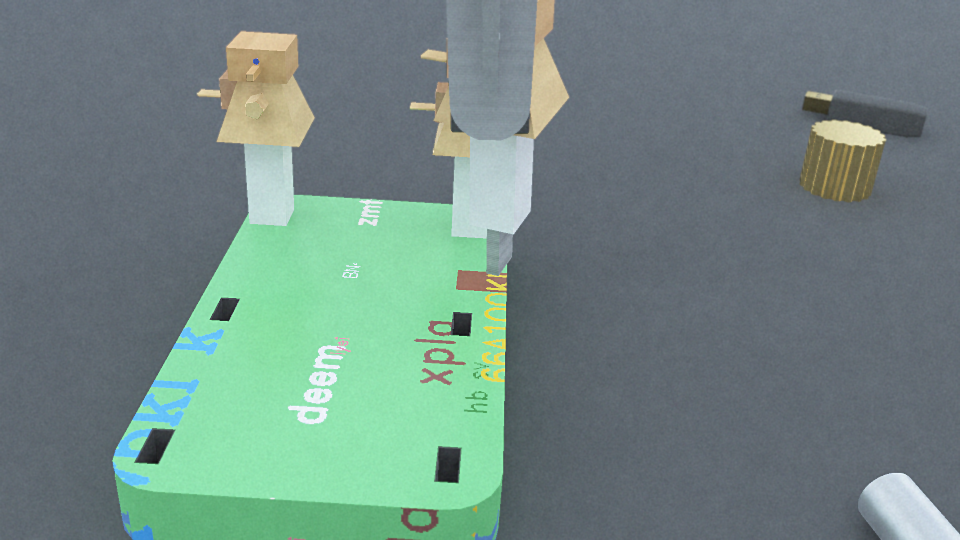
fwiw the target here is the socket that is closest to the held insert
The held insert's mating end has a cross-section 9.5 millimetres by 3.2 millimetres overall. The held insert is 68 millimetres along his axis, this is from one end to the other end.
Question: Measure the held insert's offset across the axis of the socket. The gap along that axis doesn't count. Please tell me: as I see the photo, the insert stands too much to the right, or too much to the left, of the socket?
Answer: Too much to the right

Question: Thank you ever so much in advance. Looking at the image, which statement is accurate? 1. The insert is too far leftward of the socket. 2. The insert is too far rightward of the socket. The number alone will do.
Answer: 2

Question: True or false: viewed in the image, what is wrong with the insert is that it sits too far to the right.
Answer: True

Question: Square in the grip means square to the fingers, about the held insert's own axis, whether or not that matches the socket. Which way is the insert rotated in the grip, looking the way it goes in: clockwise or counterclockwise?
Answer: clockwise

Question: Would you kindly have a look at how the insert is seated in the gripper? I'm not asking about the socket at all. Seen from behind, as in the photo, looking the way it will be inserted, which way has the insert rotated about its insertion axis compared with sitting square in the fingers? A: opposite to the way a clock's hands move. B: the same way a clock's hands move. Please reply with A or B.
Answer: B

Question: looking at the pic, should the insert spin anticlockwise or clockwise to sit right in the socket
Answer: anticlockwise

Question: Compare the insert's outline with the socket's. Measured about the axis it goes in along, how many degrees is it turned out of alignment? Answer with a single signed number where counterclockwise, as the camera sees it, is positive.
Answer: -20 degrees

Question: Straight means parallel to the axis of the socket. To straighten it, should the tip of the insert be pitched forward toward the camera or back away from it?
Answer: The tip should be pitched forward toward the camera.

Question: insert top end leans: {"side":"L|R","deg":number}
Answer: {"side":"L","deg":2}
